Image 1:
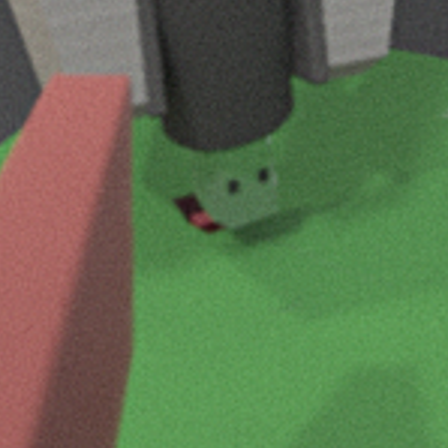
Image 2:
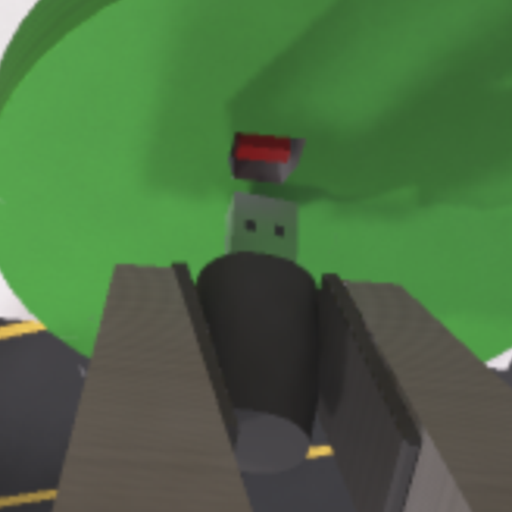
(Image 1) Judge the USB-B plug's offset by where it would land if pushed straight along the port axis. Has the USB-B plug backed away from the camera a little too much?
No
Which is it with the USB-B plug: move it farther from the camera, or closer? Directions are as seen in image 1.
Move it farther from the camera, 5 mm.
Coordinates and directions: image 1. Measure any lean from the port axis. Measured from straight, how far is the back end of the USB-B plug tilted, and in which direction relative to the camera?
2°, toward the camera
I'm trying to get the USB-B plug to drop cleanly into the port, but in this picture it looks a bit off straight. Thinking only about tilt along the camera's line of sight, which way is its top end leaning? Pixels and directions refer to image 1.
Toward the camera
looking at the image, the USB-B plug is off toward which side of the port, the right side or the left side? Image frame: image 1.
the right side
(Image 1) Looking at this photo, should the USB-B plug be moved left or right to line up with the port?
It should be moved left.
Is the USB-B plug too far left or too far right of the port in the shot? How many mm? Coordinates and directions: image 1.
Right, 3 mm
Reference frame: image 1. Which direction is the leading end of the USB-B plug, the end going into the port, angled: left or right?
right
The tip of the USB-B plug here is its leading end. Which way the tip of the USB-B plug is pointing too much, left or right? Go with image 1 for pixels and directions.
It points too much to the right.
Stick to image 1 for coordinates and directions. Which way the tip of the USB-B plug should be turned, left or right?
It should be turned to the left.
